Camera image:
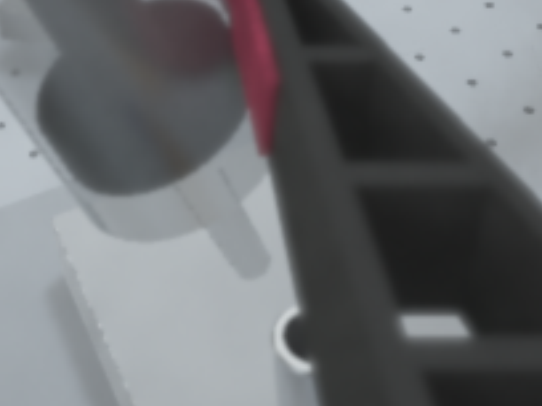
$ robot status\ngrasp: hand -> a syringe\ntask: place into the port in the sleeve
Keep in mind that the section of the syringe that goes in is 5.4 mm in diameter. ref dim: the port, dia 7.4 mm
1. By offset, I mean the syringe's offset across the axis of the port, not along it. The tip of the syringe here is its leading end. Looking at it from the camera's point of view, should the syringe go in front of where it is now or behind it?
front
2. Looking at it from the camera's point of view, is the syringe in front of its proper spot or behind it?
behind
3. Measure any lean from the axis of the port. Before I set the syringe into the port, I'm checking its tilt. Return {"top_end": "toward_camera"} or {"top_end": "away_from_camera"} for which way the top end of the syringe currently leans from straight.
{"top_end": "toward_camera"}
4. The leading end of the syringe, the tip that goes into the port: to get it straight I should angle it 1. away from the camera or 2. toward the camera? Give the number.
2
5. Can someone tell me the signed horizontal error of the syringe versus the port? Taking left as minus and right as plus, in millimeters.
-6.3 mm
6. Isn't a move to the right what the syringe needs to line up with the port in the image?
Yes
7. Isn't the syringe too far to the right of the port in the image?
No
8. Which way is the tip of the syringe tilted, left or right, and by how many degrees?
Right, 19.0 degrees
